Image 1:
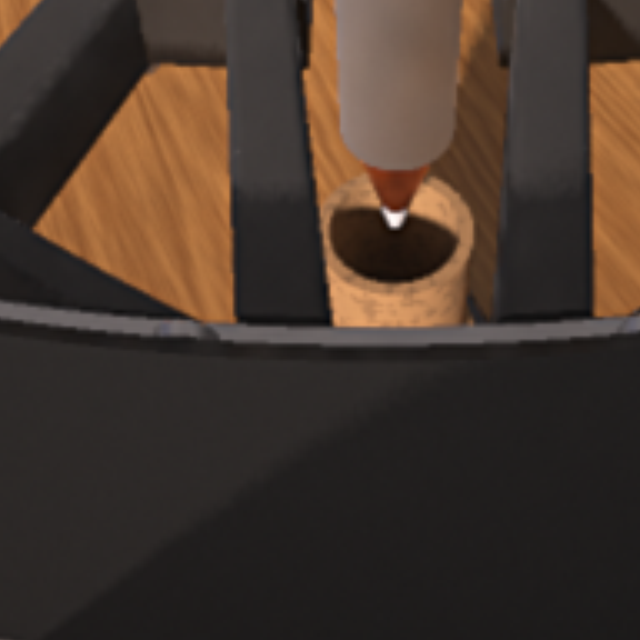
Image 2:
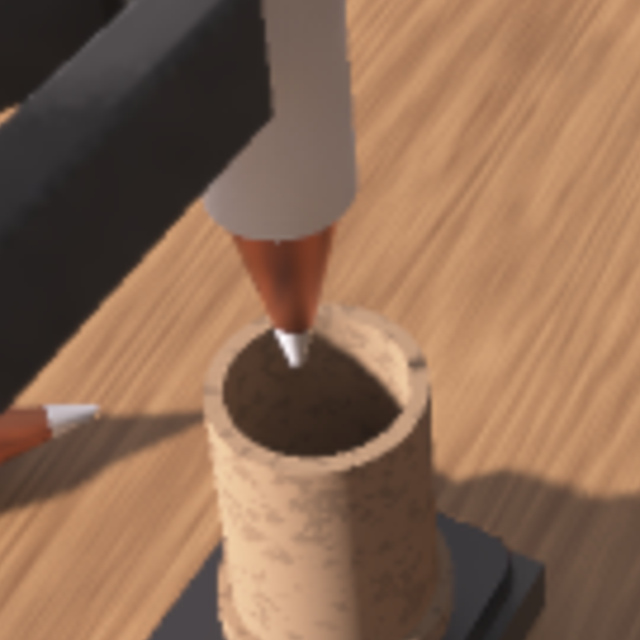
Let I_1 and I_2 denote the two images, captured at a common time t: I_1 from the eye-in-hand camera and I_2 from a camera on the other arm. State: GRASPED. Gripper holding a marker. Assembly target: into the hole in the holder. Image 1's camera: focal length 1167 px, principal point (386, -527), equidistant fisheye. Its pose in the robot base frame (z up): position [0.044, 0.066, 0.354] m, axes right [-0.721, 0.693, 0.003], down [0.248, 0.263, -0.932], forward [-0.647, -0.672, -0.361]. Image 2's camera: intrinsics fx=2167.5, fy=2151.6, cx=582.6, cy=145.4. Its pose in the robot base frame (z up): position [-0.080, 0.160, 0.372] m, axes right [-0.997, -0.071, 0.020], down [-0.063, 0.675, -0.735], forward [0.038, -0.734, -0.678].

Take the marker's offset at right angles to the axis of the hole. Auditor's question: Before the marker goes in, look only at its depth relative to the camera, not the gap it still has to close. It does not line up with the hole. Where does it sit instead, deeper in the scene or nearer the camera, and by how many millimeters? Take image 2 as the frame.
Nearer the camera, 1.4 mm
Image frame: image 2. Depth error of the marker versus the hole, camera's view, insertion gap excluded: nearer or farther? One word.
nearer
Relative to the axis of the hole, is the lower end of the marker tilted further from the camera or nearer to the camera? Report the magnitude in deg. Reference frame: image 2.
0°
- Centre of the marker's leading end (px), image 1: (395, 222)
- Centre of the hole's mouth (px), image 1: (394, 230)
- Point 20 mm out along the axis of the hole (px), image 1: (395, 170)
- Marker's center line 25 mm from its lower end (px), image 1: (396, 142)
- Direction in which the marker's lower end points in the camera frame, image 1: [0.00, 0.93, 0.36]
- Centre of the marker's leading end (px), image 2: (297, 359)
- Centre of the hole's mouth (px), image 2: (317, 385)
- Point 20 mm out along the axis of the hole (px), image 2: (306, 274)
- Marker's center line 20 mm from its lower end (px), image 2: (285, 245)
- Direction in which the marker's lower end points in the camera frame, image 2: [-0.02, 0.73, 0.68]
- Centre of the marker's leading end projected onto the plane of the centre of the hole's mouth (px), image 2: (301, 395)
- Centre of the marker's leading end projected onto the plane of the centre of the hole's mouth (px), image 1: (395, 241)
